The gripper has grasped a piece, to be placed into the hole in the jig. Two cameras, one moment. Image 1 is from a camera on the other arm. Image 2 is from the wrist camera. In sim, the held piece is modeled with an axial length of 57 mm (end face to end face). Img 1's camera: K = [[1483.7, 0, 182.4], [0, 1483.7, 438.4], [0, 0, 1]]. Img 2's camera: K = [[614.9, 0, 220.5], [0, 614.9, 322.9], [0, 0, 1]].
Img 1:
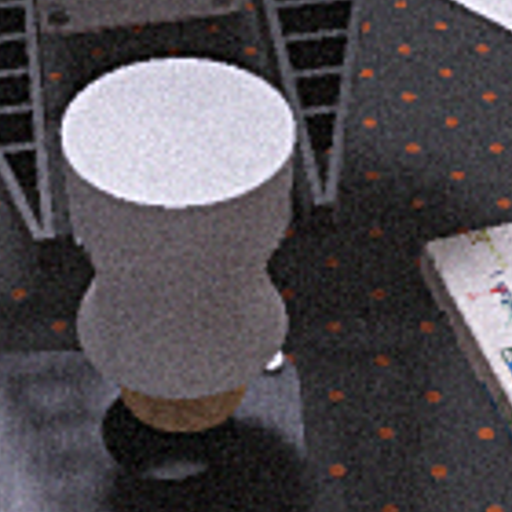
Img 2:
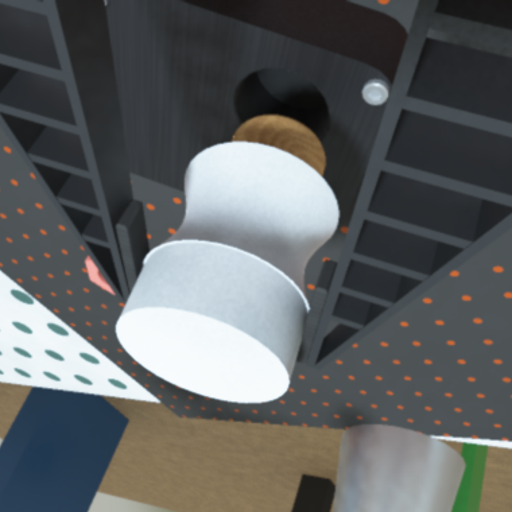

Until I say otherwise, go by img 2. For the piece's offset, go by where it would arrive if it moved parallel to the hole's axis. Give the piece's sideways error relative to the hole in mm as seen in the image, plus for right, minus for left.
+3.4 mm
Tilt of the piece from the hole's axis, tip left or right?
Left
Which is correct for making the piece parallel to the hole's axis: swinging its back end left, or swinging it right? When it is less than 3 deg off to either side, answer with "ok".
ok
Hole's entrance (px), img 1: [167, 426]
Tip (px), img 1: [183, 386]
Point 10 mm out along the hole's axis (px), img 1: [165, 390]
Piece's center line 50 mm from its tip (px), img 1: [178, 167]
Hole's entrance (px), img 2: [280, 112]
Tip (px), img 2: [279, 152]
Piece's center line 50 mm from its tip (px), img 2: [212, 327]
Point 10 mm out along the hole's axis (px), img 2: [268, 140]
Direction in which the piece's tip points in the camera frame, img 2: [0.31, -0.83, 0.47]
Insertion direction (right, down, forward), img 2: [0.34, -0.82, 0.46]
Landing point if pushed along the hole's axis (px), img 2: [293, 119]
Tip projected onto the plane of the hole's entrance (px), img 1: [186, 428]
